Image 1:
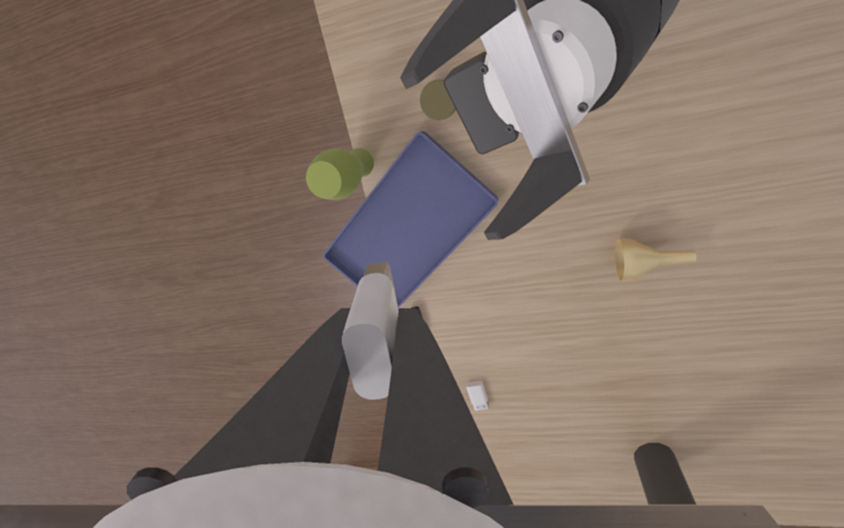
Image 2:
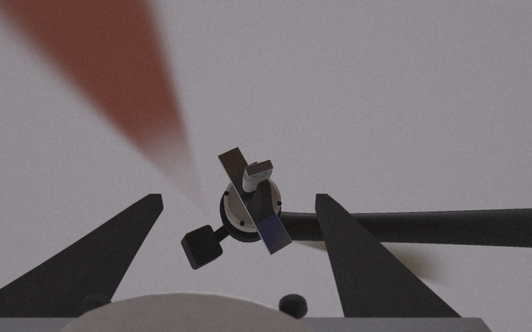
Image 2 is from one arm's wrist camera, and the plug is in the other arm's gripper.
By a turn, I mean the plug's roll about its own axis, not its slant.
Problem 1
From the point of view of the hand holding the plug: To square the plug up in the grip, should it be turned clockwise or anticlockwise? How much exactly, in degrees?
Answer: 9° clockwise
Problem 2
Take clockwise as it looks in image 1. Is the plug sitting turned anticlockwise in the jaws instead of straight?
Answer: Yes
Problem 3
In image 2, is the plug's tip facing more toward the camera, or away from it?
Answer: Toward
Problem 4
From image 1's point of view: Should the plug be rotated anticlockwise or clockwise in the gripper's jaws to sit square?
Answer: Clockwise
